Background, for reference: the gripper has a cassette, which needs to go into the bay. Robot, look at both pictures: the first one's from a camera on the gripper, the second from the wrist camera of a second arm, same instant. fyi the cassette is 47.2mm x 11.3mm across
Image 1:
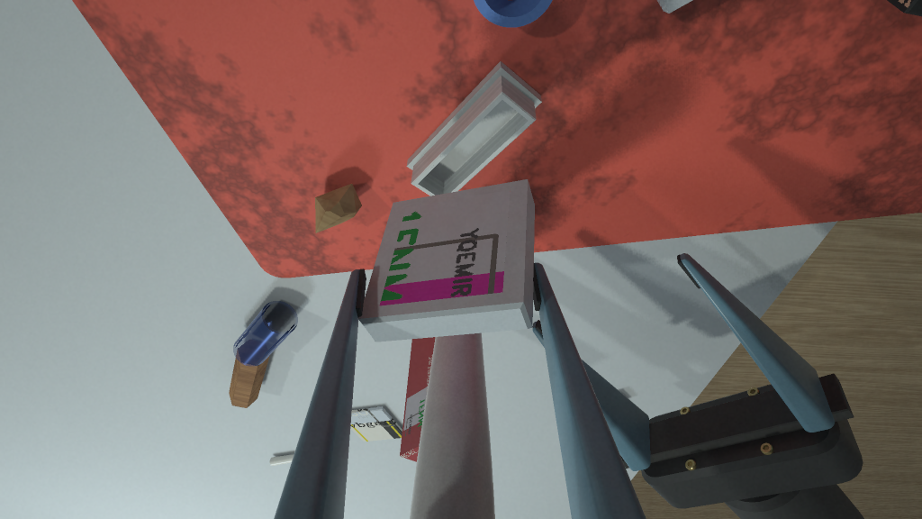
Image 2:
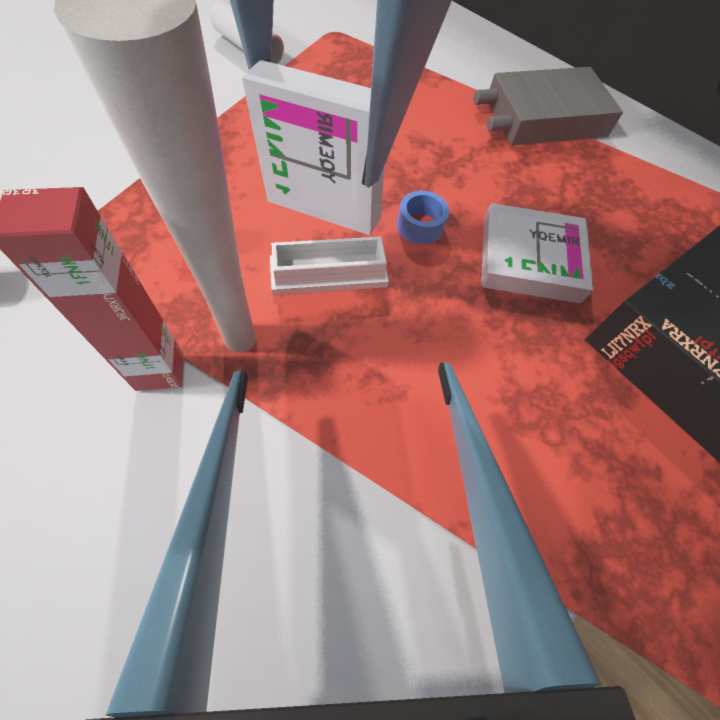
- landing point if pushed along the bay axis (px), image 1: (464, 157)
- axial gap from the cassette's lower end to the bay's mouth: 25 mm
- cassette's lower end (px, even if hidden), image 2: (323, 211)
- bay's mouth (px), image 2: (329, 252)

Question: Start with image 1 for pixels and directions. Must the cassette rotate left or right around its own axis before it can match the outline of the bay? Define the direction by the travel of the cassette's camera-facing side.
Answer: left

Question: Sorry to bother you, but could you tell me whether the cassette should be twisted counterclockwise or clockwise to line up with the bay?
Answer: Counterclockwise
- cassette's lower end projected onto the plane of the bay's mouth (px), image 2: (324, 251)
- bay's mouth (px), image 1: (469, 154)

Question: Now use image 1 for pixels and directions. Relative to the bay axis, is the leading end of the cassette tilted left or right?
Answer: right

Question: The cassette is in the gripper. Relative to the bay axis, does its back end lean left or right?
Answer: left

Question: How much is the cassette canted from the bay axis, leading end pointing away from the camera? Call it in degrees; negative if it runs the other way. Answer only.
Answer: 0

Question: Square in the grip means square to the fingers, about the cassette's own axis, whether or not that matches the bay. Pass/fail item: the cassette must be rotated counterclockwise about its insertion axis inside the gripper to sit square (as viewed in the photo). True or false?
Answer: False

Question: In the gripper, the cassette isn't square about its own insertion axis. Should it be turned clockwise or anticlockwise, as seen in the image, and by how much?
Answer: clockwise, 18°
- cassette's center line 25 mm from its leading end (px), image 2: (319, 157)
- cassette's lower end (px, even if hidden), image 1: (463, 201)
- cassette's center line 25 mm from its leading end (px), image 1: (454, 255)
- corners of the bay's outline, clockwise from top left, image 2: (275, 245), (378, 239), (382, 259), (277, 266)

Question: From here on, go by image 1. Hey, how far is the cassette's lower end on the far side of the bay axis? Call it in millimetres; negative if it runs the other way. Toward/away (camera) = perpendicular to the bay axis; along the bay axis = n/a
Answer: 1

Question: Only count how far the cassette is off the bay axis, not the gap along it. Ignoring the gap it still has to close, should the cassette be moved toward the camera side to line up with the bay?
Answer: Yes
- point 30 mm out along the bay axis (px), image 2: (329, 203)
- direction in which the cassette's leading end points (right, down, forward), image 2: [0.00, 0.51, 0.86]
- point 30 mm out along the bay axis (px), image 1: (468, 208)

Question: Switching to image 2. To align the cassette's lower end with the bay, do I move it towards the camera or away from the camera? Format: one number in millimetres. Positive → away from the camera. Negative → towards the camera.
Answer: 0
